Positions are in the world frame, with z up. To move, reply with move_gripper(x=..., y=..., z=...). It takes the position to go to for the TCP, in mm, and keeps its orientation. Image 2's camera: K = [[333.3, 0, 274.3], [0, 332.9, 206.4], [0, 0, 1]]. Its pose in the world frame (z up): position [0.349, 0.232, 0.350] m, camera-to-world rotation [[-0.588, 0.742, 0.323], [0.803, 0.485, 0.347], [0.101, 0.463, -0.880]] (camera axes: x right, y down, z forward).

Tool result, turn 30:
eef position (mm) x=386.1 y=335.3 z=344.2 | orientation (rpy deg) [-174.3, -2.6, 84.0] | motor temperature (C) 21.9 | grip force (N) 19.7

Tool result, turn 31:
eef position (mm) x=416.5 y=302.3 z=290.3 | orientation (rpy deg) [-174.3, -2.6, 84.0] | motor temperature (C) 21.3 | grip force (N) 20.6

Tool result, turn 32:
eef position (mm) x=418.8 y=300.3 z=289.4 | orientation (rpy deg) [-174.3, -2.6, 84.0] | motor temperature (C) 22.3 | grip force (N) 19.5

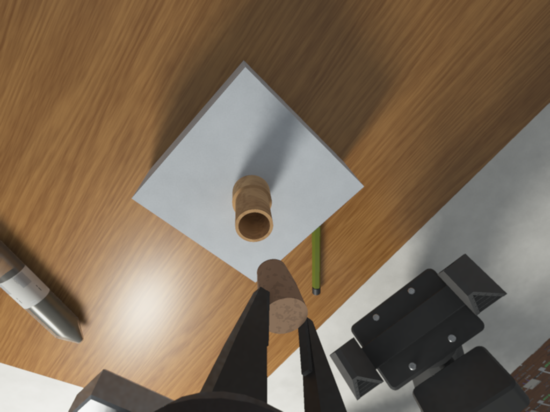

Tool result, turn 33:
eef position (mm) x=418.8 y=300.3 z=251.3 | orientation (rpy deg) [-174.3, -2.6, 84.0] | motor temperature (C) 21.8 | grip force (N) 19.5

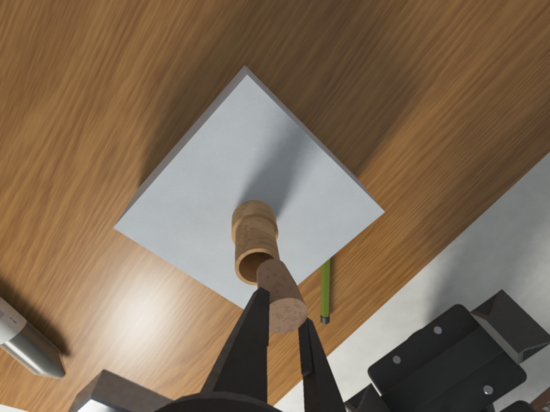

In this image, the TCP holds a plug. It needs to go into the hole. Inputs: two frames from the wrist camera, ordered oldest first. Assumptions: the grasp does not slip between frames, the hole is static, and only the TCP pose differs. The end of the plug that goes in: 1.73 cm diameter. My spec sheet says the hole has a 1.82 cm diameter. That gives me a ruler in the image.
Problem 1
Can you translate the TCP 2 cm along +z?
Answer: move_gripper(x=418.8, y=300.3, z=271.3)
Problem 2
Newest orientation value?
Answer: [-174.3, -2.6, 84.0]
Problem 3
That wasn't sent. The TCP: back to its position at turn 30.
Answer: move_gripper(x=386.1, y=335.3, z=344.2)
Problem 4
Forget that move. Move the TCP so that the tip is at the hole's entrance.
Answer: move_gripper(x=423.3, y=296.2, z=246.5)
